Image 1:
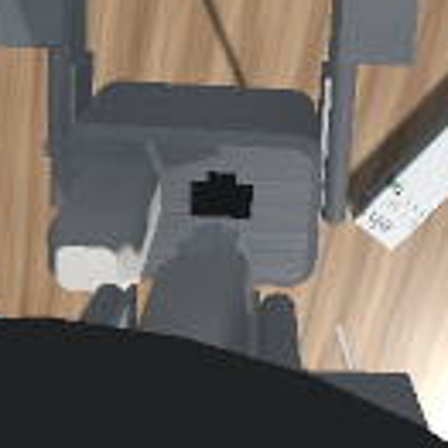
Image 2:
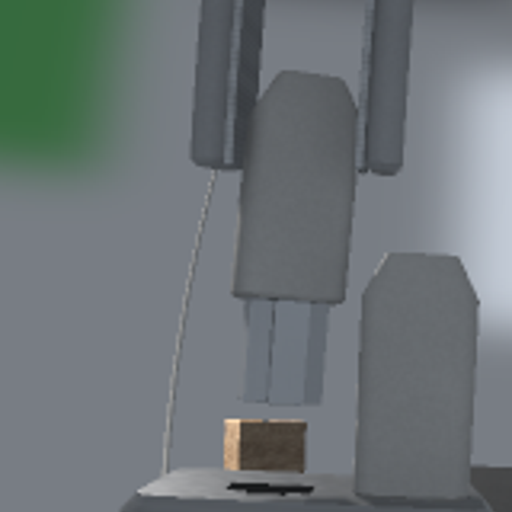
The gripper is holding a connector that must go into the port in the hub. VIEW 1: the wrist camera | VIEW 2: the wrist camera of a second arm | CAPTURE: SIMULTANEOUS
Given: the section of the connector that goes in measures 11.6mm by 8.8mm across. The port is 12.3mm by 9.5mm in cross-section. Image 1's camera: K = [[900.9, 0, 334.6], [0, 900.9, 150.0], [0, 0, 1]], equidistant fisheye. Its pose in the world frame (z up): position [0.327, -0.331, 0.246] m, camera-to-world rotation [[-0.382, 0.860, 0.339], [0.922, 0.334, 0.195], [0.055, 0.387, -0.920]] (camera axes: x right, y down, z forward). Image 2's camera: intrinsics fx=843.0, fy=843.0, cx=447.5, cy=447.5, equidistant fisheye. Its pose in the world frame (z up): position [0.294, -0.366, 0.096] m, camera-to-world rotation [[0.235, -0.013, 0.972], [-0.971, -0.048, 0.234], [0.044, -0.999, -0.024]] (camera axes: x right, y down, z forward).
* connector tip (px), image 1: [215, 250]
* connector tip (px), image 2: [278, 401]
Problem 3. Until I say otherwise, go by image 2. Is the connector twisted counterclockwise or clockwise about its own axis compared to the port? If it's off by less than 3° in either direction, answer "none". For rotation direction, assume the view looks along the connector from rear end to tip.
counterclockwise
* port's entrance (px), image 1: [220, 200]
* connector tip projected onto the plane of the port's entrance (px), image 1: [219, 225]
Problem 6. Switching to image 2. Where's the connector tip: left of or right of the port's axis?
right
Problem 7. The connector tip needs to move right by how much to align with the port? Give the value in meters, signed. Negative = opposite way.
-0.0008
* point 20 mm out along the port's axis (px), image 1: [214, 241]
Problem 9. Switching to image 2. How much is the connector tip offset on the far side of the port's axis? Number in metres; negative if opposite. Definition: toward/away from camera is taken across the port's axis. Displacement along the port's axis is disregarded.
0.0053
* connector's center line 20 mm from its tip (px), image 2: [289, 267]
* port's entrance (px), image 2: [270, 488]
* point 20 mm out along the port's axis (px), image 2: [275, 348]
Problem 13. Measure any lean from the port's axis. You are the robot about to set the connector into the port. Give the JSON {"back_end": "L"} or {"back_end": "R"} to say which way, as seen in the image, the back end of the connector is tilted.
{"back_end": "R"}
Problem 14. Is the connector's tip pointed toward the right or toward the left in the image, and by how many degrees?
Toward the left, 2°
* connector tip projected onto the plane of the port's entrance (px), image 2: [276, 482]
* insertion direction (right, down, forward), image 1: [-0.06, -0.32, 0.95]
